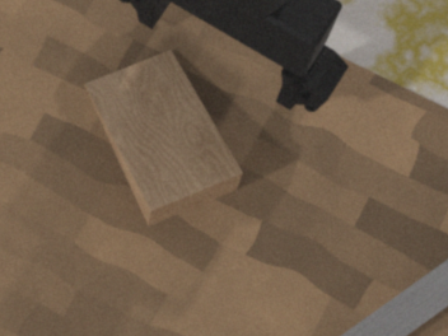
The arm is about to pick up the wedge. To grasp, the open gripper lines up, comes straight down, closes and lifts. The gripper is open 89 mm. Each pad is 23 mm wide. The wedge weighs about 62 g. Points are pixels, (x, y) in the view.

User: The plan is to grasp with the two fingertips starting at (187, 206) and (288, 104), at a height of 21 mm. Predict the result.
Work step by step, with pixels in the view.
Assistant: Way in: a finger hits the wedge at (182, 194).
Answer: A finger hits the wedge on the way in.
